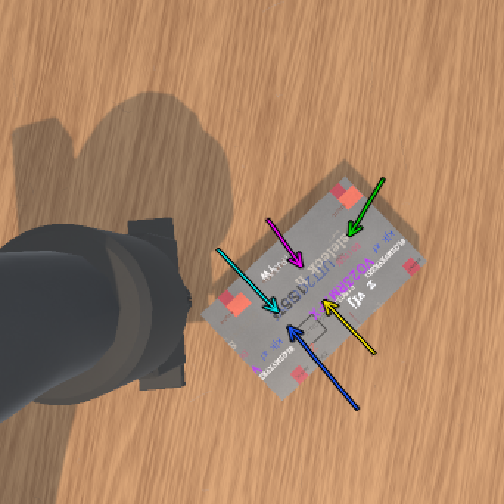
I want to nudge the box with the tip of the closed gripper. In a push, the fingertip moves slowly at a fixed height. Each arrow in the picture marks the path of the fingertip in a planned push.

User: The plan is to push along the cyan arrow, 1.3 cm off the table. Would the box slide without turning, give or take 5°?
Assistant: No
